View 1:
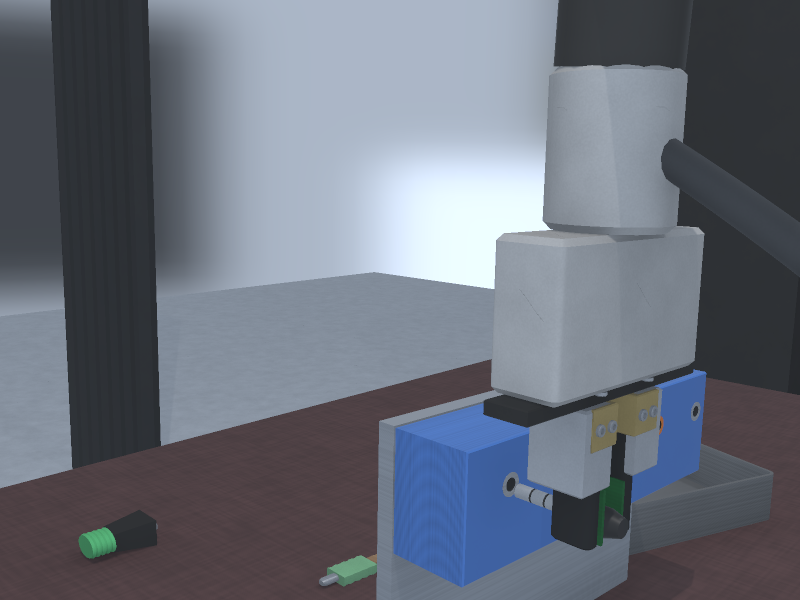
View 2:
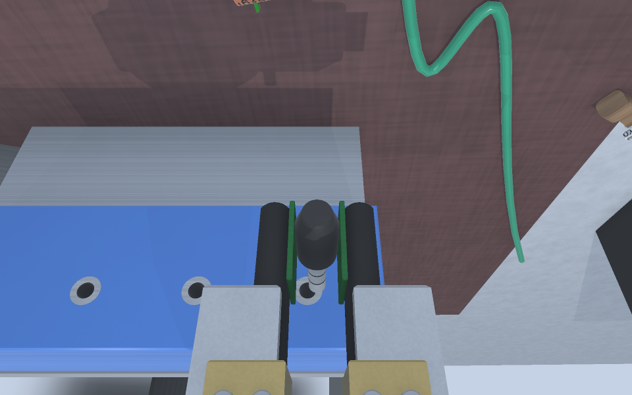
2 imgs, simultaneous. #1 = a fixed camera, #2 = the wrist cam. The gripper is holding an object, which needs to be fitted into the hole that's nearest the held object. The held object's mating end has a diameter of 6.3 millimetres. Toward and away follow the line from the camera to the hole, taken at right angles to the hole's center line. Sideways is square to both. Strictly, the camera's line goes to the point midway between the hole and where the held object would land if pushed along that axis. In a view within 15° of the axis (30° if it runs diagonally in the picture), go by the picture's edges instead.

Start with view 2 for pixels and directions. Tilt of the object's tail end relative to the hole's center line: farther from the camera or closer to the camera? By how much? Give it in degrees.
0.0°
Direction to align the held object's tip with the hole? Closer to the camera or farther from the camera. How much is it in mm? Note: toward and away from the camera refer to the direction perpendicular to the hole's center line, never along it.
Farther, 0.6 mm
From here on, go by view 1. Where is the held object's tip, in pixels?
(516, 489)
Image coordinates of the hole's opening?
(510, 484)
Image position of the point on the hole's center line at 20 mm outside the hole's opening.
(546, 497)
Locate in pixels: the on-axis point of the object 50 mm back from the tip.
(614, 525)
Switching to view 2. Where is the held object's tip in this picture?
(317, 285)
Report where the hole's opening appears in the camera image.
(307, 290)
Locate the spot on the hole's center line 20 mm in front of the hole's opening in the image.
(306, 270)
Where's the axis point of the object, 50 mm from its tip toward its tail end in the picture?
(317, 219)
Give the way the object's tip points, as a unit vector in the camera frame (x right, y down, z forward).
[0.00, 0.54, 0.84]
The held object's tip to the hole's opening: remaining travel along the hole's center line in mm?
6.5 mm
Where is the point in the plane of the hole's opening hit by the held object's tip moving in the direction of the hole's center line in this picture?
(317, 291)
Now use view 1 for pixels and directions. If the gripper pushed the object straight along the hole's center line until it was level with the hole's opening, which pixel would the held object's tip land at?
(505, 485)
